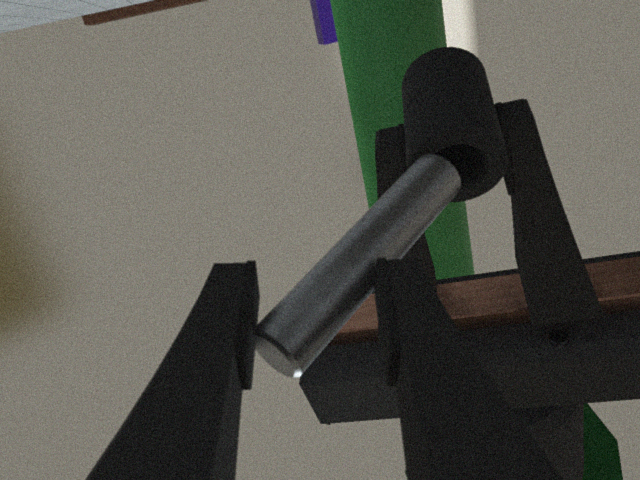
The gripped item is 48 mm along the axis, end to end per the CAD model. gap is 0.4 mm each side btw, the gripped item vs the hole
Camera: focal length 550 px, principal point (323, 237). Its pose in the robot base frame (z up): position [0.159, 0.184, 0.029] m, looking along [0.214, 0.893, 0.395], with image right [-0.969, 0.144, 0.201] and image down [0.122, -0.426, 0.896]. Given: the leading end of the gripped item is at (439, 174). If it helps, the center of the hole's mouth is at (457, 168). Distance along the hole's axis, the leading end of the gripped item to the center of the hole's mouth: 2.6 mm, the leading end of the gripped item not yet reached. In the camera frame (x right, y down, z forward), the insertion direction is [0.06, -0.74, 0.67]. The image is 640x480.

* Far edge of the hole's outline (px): (459, 188)
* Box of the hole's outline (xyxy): [429, 146, 485, 188]
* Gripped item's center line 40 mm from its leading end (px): (308, 317)
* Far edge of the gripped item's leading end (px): (440, 191)
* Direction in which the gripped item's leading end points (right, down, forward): [0.62, -0.62, 0.49]
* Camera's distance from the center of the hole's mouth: 11.2 cm
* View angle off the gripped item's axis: 48 degrees
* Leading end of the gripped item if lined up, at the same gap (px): (458, 177)
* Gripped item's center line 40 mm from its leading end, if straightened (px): (463, 358)
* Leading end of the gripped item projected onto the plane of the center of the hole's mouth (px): (437, 165)
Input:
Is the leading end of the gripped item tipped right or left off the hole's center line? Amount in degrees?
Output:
Right, 34 degrees
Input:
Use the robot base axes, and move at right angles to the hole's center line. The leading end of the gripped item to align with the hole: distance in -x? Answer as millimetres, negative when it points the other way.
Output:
4
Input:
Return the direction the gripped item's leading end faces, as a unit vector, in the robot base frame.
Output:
[-0.57, 0.79, -0.23]
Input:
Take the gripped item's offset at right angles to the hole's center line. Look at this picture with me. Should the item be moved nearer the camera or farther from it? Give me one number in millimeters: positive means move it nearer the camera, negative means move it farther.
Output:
-2 mm
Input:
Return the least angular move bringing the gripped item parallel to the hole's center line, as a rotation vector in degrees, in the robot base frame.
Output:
[-5, -13, -32]
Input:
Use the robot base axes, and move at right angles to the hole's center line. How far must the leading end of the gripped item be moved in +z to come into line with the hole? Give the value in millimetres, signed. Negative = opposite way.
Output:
1
